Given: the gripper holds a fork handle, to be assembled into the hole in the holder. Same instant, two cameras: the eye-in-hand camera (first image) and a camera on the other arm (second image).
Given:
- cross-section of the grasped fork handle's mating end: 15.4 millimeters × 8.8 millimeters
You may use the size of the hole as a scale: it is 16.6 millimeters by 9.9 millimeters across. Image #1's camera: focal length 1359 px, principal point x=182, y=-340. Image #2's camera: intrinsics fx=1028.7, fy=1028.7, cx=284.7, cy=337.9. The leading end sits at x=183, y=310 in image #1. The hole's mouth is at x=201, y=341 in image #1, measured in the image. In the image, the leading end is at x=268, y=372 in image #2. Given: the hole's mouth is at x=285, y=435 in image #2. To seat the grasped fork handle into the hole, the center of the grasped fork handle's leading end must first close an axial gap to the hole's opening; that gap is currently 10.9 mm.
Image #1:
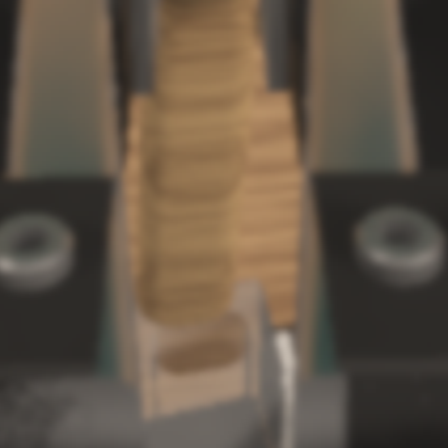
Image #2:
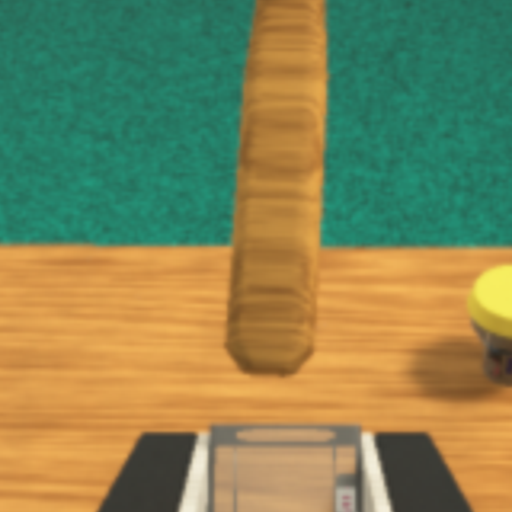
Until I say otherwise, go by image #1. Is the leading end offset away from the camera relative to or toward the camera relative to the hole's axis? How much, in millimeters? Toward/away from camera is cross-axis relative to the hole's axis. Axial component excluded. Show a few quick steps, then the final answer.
Image #1: leading end at x=183, y=310, hole at x=201, y=341
Image #2: leading end at x=268, y=372, hole at x=285, y=435
Let g be the gap along the axis, d the offset away from image #1's camera, and s the offset to the right in image #1
s ≈ -2.8 mm
In image #1 it looks 4.4 mm out along the axis: 0.49 g + 0.87 d + 0.01 s = 4.4
In image #2 it looks 10.7 mm out along the axis: 0.98 g - 0.22 d + 0.04 s = 10.7
Solving: g = 10.8 mm, d = -1.0 mm
=> 1.0 mm toward
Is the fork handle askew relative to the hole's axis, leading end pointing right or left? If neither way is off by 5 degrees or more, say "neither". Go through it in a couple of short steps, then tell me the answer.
Leading end at x=183, y=310
50 mm back along its center line: x=196, y=104
If it were straight, that would be at x=177, y=106
The difference has a component of 19.0 px right
At about 7.23 px/mm, that's 19.0 / 7.23 = 2.6 mm
Its back end leans asin(2.6 / 50) = 3° that way, so its leading end points left
=> neither
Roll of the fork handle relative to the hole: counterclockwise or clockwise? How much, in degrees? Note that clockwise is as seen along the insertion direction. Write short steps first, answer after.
Across its leading end, its midline runs from x=155, y=313 to x=211, y=307
Matched to the hole, that would run from x=155, y=315 to x=211, y=305
So it's rolled about 4° clockwise
=> 4 degrees clockwise
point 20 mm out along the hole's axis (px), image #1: x=200, y=270
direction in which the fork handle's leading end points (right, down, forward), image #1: [-0.03, 0.83, 0.55]
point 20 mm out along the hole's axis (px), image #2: x=285, y=322
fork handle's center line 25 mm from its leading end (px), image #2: x=276, y=235
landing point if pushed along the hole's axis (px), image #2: x=267, y=435
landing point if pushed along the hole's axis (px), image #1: x=184, y=348
